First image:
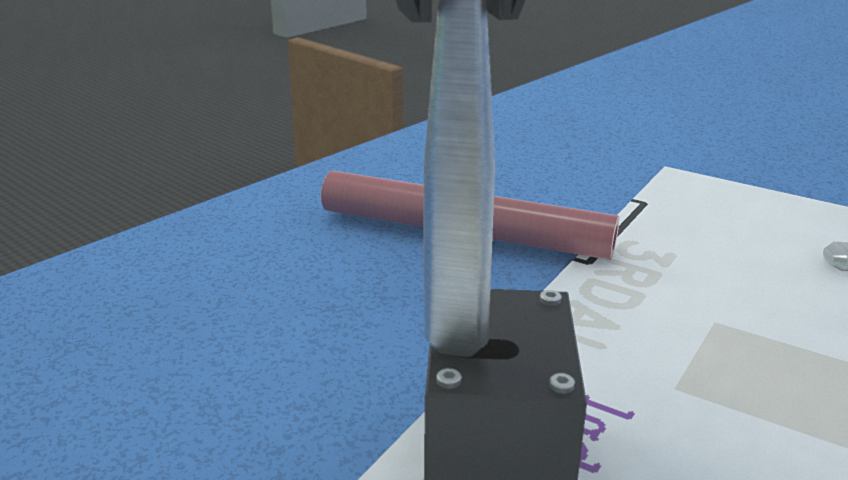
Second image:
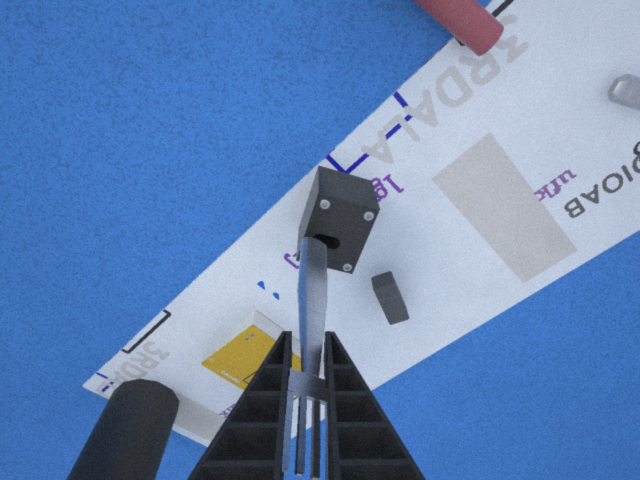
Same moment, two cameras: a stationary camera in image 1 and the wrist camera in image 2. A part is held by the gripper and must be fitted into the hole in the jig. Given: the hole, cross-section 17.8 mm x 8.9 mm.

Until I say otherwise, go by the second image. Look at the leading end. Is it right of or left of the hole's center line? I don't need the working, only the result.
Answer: Left

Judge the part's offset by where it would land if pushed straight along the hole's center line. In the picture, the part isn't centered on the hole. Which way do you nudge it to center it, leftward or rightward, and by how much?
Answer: Rightward, 7.5 mm

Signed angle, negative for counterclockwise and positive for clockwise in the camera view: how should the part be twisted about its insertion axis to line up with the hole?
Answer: -10°

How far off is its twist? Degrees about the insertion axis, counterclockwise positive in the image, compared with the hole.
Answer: -10

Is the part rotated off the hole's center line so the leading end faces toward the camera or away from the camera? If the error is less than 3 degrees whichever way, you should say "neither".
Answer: neither

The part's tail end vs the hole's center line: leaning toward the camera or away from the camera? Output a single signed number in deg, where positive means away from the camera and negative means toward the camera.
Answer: -1

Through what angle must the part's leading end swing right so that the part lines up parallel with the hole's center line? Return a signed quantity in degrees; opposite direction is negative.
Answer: 0

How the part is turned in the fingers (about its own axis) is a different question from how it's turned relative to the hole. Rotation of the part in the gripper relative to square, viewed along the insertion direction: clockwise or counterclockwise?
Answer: Clockwise

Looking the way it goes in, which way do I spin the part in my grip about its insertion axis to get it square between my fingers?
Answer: Counterclockwise
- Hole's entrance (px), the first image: (484, 348)
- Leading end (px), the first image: (455, 350)
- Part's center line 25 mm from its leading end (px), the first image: (457, 263)
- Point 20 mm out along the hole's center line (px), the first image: (487, 280)
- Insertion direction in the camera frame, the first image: [-0.01, 0.88, 0.47]
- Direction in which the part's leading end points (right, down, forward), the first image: [0.00, 0.89, 0.46]
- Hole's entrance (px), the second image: (326, 241)
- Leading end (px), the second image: (314, 241)
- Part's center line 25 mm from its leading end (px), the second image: (313, 264)
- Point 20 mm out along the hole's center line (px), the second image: (326, 260)
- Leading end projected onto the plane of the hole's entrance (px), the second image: (314, 241)
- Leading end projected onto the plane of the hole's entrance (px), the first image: (455, 351)

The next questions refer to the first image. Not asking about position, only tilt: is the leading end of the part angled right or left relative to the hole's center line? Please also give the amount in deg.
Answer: Right, 1 degree

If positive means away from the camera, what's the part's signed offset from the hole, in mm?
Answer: -2.0 mm
